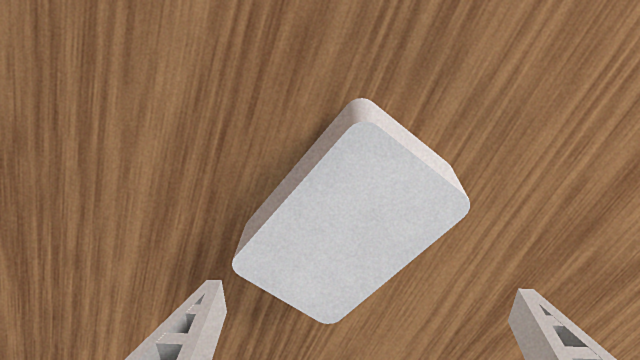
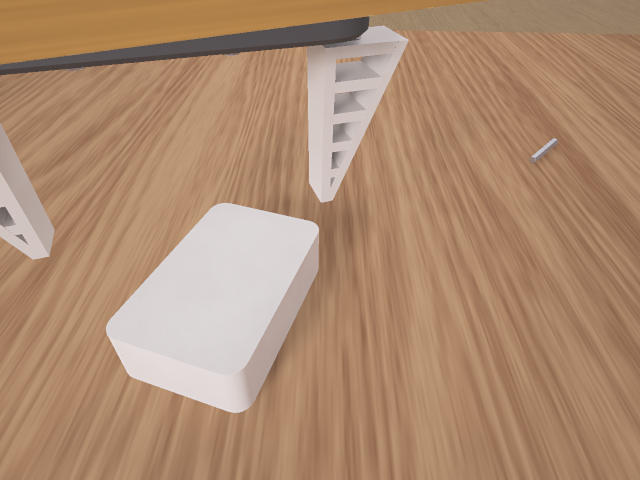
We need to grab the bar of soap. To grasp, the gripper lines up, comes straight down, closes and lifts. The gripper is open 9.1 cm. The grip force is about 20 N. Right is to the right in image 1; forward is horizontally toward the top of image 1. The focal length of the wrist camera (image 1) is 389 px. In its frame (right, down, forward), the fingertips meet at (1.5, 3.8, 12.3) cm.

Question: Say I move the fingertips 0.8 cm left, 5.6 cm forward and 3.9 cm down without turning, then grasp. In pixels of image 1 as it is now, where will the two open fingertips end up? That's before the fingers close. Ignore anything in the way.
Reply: (211, 89) and (484, 91)

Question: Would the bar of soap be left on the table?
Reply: Yes.

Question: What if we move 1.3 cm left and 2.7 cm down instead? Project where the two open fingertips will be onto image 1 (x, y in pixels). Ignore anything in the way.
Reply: (209, 243) and (450, 249)

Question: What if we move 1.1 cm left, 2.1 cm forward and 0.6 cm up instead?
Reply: (172, 259) and (500, 267)

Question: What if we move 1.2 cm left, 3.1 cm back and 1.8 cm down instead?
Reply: (215, 316) and (443, 323)

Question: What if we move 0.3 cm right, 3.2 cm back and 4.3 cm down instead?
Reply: (264, 278) and (465, 284)
